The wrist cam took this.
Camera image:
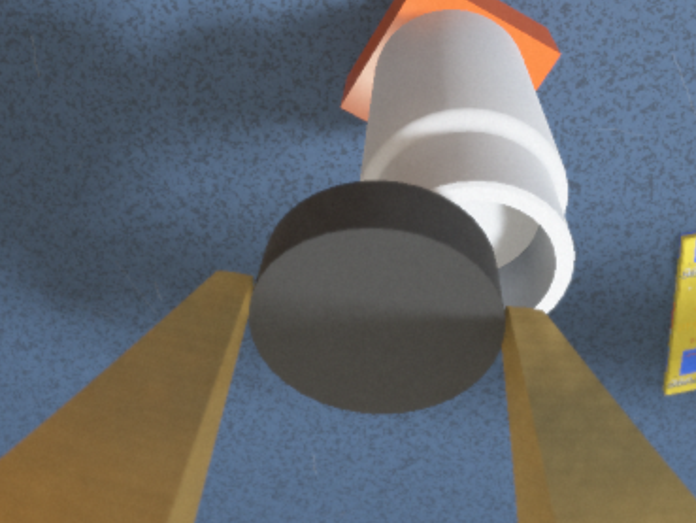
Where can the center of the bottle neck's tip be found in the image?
[471, 271]
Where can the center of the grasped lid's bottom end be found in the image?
[379, 277]
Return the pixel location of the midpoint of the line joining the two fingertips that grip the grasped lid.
[379, 303]
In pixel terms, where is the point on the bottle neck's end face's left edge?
[370, 273]
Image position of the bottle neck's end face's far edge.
[469, 343]
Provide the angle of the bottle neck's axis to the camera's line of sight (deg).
38
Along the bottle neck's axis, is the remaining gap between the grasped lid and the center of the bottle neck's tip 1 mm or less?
no
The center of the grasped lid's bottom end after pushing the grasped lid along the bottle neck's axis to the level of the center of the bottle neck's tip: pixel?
[380, 268]
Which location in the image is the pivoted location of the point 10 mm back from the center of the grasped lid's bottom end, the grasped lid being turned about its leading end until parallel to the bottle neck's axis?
[377, 316]
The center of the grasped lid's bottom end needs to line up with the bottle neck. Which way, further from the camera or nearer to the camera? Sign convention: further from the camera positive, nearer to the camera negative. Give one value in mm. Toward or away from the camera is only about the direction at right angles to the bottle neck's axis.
+1.2
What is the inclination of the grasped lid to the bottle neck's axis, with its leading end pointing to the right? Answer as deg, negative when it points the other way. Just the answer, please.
0
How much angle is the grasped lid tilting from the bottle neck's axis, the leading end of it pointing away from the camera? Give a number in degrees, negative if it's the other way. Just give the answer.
0
